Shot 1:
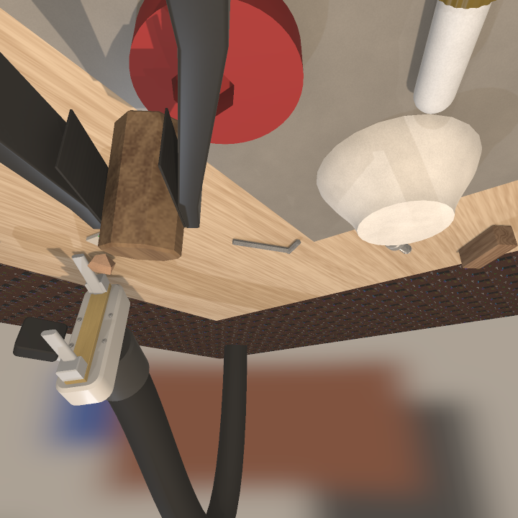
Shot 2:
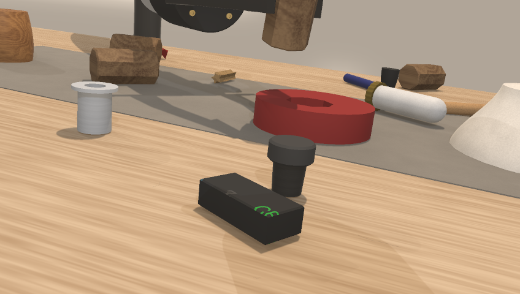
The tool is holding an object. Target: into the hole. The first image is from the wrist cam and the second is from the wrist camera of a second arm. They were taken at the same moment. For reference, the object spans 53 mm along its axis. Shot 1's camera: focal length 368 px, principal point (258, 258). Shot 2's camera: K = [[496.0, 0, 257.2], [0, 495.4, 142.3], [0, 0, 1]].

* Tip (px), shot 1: (155, 129)
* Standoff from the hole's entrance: 36.4 mm
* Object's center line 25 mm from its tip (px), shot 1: (148, 185)
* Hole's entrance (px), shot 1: (203, 92)
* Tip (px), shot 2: (284, 43)
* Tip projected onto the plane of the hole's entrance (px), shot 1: (163, 67)
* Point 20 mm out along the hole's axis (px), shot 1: (201, 123)
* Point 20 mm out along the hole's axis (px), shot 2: (313, 72)
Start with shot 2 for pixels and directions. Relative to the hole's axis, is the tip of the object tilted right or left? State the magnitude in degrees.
Left, 5 degrees
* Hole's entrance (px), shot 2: (309, 102)
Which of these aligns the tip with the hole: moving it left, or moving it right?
Right
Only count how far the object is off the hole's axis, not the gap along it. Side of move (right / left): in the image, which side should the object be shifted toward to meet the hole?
Right
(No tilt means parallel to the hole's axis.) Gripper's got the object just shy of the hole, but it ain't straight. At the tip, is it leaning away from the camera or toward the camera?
Away
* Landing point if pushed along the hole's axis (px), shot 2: (278, 97)
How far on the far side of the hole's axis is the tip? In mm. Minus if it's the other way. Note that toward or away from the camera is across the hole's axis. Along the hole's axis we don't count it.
1.9
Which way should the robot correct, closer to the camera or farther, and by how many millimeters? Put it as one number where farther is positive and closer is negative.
-1.9 mm
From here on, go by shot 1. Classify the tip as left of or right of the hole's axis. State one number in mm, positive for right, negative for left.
-19.3
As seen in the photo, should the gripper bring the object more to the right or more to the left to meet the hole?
It should bring it more to the right.
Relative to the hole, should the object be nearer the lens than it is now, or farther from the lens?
Farther
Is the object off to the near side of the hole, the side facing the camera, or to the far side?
near
